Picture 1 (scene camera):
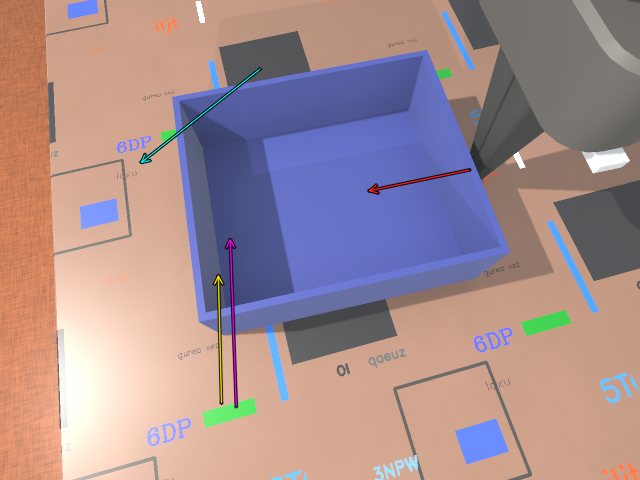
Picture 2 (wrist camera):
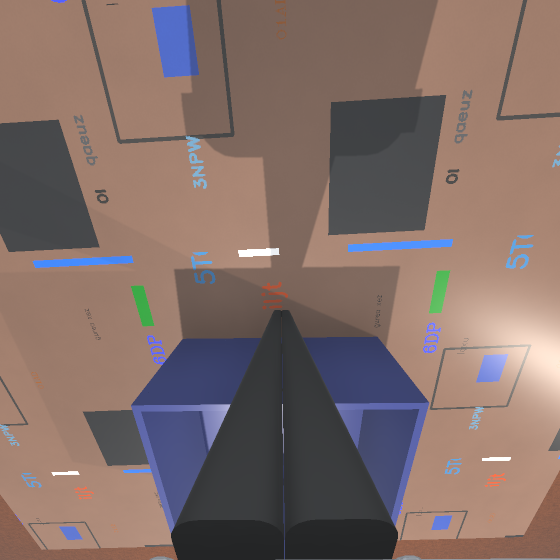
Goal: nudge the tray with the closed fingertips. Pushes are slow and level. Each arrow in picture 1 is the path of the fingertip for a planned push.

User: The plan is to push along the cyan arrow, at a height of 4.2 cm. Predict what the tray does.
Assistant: It slides, and turns counterclockwise by about 15° (seen from above).
